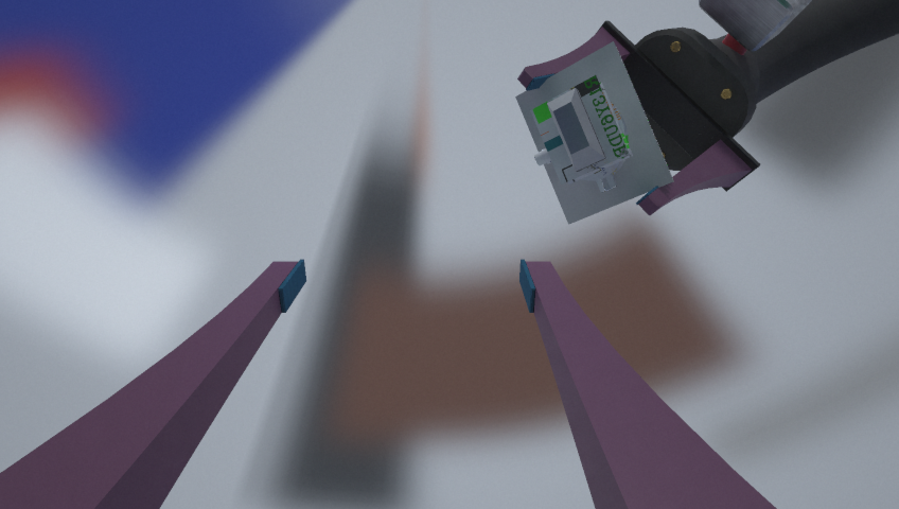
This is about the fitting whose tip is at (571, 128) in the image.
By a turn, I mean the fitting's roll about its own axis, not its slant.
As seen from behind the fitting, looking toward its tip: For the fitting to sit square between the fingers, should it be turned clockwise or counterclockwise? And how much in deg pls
Clockwise, 20°

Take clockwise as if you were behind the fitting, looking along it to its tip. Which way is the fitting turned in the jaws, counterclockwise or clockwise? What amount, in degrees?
Counterclockwise, 20°

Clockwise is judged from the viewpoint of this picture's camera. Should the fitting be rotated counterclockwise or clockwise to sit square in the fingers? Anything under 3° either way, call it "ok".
Counterclockwise
